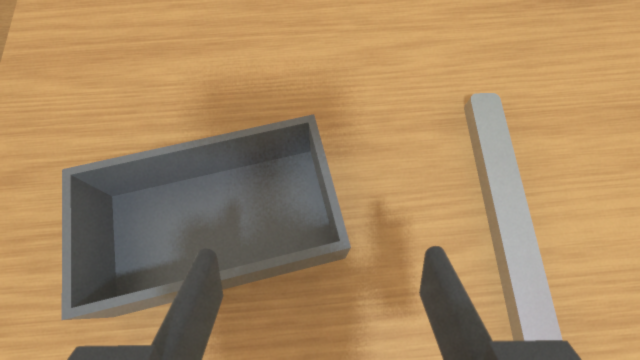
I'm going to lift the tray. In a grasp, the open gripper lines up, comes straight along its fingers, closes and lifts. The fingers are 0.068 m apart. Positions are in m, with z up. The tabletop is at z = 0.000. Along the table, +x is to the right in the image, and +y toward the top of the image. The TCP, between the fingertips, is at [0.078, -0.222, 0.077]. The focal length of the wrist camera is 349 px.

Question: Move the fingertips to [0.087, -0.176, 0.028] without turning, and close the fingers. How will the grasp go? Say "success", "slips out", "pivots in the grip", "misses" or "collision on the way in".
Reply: success

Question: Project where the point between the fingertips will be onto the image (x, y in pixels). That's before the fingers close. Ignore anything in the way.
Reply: [337, 189]

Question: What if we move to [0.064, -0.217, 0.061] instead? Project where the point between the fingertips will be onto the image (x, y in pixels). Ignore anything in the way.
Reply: [284, 261]

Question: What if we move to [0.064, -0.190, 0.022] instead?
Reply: [294, 219]
